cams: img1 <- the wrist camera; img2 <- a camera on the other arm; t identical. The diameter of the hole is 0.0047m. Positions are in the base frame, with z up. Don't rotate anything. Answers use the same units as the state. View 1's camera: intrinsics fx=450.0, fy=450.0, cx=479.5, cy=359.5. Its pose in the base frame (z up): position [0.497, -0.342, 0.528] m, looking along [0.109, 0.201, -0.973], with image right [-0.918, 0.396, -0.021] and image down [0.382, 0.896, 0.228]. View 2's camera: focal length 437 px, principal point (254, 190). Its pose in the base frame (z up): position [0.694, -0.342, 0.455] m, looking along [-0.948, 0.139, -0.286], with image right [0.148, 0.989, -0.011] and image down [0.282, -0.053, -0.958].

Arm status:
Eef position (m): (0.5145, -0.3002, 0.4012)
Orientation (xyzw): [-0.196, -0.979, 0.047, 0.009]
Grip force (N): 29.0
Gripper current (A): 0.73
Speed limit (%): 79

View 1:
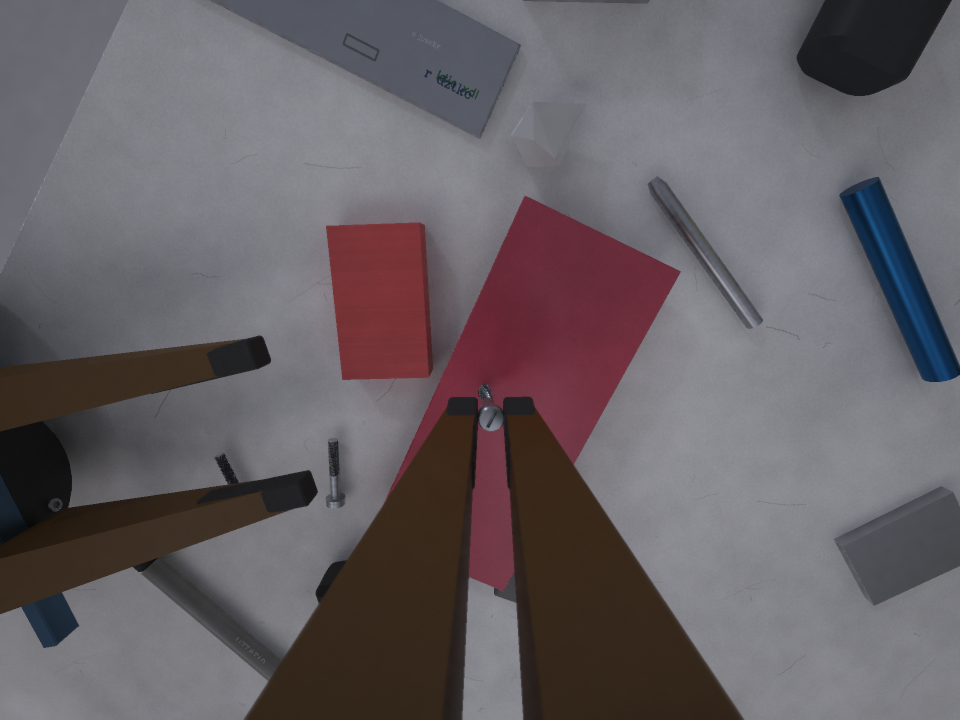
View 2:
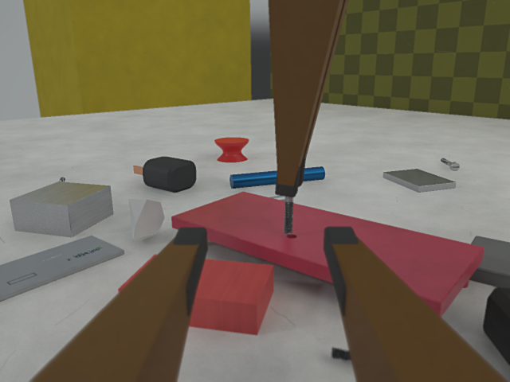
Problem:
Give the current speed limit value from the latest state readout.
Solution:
79%

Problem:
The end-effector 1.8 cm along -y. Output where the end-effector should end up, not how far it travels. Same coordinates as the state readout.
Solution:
(0.5145, -0.3182, 0.4012)

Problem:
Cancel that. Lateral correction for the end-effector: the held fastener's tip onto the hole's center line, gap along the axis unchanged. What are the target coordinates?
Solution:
(0.5151, -0.2986, 0.4012)
